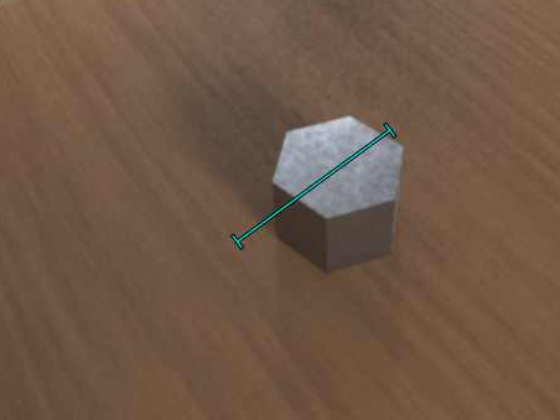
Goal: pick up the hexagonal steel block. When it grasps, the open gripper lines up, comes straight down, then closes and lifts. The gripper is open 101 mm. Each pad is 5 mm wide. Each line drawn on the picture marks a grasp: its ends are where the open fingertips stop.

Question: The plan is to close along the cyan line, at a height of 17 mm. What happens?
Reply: It's held firmly, and lifts cleanly.
